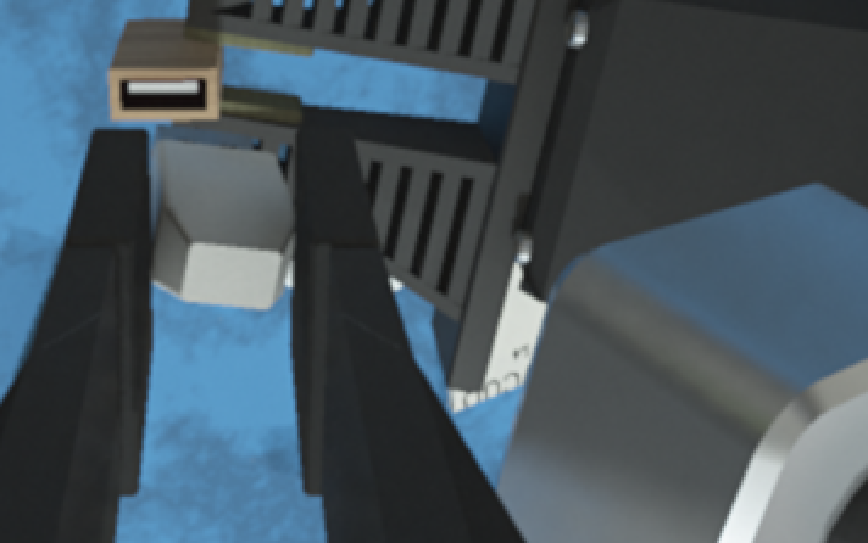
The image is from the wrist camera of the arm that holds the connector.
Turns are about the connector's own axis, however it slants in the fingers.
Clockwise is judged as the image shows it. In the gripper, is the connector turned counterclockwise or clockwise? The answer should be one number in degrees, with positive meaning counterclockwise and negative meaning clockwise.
-10.0

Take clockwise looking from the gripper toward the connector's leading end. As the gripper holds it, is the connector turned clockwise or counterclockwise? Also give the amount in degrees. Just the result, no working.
10.0 degrees clockwise

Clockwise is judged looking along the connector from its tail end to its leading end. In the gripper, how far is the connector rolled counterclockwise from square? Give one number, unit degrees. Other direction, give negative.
-10.0

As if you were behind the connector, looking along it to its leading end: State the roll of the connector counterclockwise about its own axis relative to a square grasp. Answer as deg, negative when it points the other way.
-10.0

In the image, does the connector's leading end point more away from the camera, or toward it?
away
